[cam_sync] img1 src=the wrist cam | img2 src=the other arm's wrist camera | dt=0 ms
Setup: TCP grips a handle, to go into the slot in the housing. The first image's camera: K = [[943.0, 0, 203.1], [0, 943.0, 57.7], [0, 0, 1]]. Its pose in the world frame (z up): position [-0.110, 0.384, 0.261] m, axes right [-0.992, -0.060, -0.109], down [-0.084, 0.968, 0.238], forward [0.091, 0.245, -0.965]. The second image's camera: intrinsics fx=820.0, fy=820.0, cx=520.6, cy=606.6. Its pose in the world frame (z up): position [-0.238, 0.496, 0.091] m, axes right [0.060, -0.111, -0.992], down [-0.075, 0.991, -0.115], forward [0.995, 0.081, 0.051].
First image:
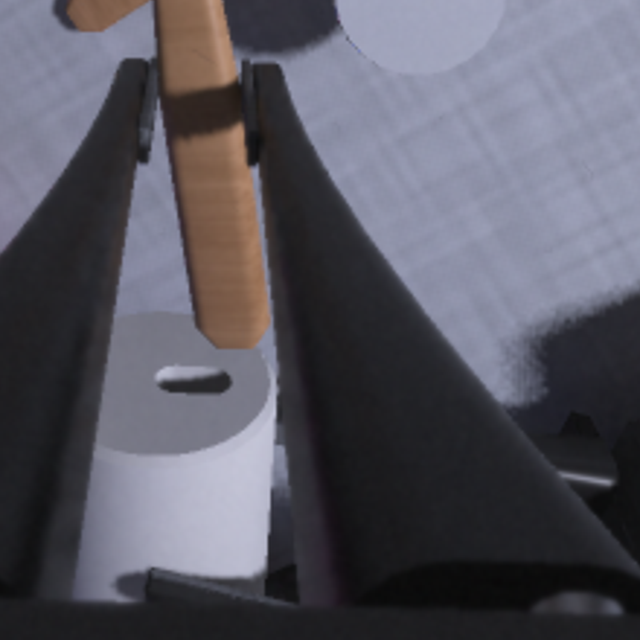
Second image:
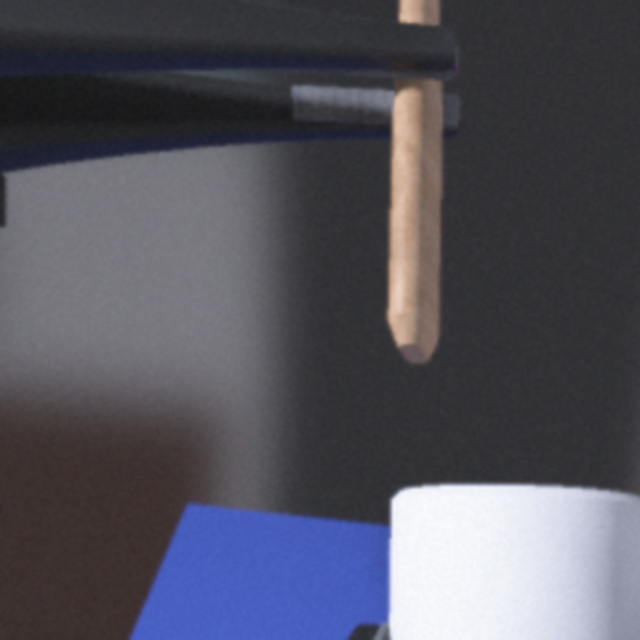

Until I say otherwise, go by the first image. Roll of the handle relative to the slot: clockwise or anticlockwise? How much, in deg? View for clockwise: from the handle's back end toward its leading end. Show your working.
Across its leading end, its midline runs from [213, 342] to [257, 343]
Matched to the slot, that would run from [212, 344] to [258, 340]
So it's rolled about 9° clockwise
=> clockwise, 9 degrees

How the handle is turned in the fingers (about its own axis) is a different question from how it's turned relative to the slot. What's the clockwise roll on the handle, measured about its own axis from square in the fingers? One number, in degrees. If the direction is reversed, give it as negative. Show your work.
Across its leading end, its midline runs from [213, 342] to [257, 343]
Square in the fingers, that would run from [212, 344] to [258, 340]
So it's rolled about 12° clockwise
=> 12

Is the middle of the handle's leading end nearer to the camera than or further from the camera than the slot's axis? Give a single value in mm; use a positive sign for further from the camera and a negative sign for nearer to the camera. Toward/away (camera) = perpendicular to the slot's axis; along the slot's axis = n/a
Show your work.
The first image: leading end at [235, 342], slot at [193, 379]
The second image: leading end at [413, 353], slot at [516, 493]
Let g be the gap along the axis, d the offset away from the first image's camera, and s the offset to the right in the first image
s ≈ 7.2 mm
In the first image it looks 6.1 mm out along the axis: 0.79 g + 0.61 d - 0.01 s = 6.1
In the second image it looks -17.1 mm across the axis (right is positive): 1.0 d + 0.02 s = -17.1
Solving: g = 21.1 mm, d = -17.2 mm
=> -17.2

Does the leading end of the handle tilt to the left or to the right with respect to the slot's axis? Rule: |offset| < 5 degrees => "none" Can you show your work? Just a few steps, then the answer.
Leading end at [235, 342]
50 mm back along its center line: [195, 62]
If it were straight, that would be at [247, 58]
The difference has a component of 52.3 px to the left
At about 6.71 px/mm, that's 52.3 / 6.71 = 7.8 mm
Its back end leans asin(7.8 / 50) = 9° that way, so its leading end points to the right
=> right

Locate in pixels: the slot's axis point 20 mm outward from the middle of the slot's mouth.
[196, 289]

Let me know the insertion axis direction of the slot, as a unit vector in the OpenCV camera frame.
[-0.03, 0.94, 0.33]

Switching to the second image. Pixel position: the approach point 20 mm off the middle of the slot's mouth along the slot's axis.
[519, 375]

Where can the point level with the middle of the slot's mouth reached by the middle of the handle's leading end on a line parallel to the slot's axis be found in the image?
[411, 487]

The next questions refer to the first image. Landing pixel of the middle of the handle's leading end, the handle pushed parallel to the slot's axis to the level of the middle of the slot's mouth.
[230, 445]

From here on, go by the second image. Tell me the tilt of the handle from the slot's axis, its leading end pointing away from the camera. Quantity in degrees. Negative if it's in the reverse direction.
-9

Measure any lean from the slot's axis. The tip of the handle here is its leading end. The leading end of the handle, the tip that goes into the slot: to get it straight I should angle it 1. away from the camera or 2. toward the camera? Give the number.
1
